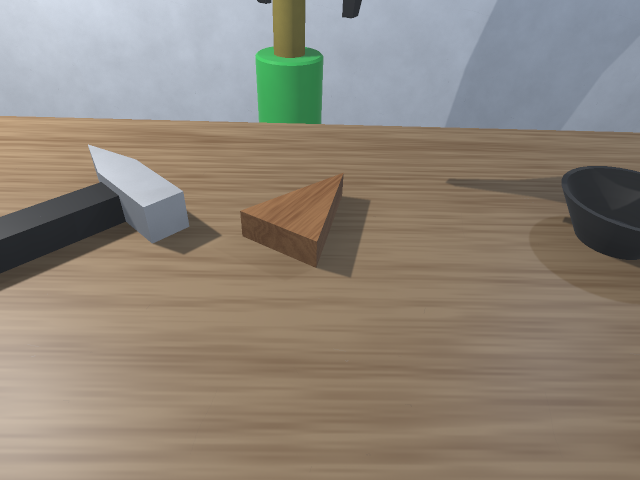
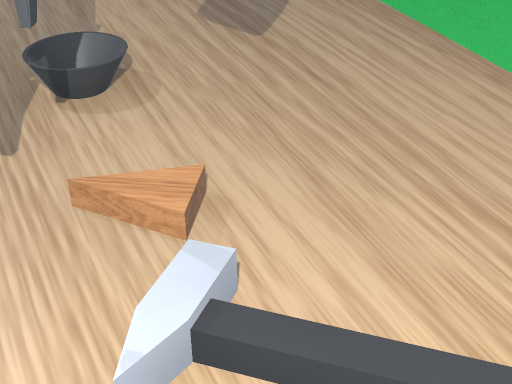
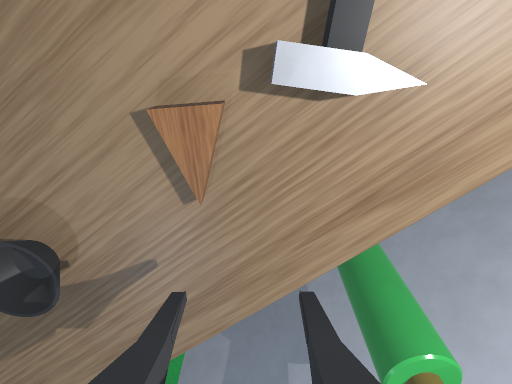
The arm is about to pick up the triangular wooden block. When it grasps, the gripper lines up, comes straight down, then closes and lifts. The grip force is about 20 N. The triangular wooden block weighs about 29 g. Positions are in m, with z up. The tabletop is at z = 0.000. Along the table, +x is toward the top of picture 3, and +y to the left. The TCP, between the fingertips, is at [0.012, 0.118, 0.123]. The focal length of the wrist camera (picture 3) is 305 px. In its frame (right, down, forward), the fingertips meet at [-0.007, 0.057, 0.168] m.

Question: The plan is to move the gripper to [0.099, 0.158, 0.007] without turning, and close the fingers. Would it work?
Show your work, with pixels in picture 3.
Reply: Open fingertips: [157, 105] and [236, 104]
Their height above the table: 0.007 m
Way in: a finger hits the triangular wooden block at [152, 111].
Answer: No.

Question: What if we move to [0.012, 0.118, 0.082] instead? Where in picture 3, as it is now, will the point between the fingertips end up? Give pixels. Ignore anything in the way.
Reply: [245, 252]

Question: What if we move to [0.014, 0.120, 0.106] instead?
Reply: [241, 272]

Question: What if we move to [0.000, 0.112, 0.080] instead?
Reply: [255, 264]

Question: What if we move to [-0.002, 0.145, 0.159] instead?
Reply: [180, 373]
